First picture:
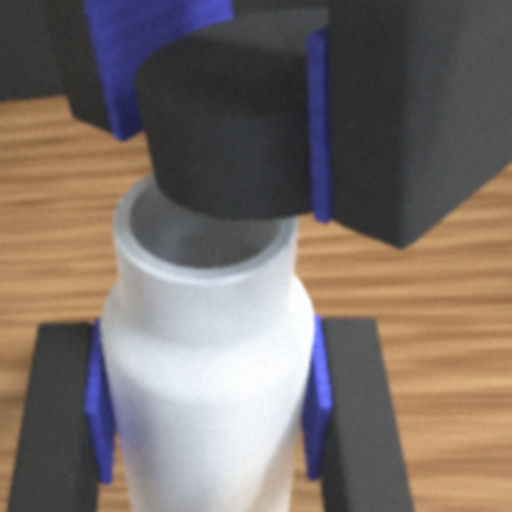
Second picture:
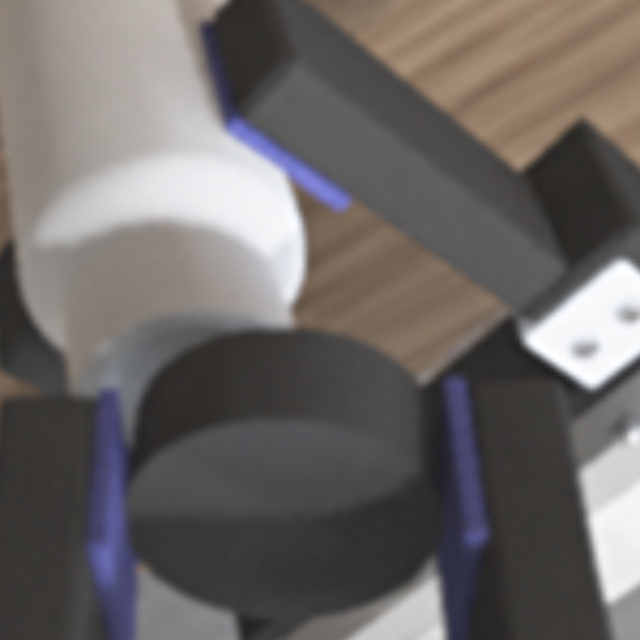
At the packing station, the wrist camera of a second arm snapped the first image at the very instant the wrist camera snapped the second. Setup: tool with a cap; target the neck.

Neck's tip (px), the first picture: (205, 215)
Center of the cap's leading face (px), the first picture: (277, 155)
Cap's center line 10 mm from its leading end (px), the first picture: (268, 77)
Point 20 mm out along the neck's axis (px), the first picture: (203, 86)
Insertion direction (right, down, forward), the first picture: [0.01, 0.62, 0.78]
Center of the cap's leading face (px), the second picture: (285, 435)
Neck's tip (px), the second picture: (192, 397)
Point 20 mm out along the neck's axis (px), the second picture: (223, 537)
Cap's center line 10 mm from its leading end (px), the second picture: (283, 509)
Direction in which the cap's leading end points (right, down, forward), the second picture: [0.02, -0.78, 0.63]
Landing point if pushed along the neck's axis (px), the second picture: (264, 355)
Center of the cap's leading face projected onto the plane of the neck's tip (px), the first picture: (272, 226)
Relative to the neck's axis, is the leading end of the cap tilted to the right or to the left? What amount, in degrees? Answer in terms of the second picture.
13° right
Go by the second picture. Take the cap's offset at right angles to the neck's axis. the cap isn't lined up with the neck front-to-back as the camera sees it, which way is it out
forward, toward the camera
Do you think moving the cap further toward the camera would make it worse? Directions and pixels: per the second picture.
Yes
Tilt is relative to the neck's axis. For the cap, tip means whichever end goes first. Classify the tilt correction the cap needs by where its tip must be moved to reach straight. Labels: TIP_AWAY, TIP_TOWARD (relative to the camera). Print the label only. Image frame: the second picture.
TIP_TOWARD
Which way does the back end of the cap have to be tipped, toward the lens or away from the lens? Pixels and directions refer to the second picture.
Away from the lens
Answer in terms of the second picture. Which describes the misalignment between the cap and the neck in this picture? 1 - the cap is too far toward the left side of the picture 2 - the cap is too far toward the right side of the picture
2
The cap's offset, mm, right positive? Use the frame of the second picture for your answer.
8.8 mm
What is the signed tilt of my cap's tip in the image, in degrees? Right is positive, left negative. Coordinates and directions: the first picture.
9°
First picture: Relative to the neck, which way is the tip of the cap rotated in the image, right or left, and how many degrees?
Right, 9 degrees
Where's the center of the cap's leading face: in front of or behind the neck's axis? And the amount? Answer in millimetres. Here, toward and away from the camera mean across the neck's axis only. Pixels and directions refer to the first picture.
2.0 mm in front
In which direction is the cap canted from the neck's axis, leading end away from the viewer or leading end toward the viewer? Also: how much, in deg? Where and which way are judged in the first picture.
9° toward
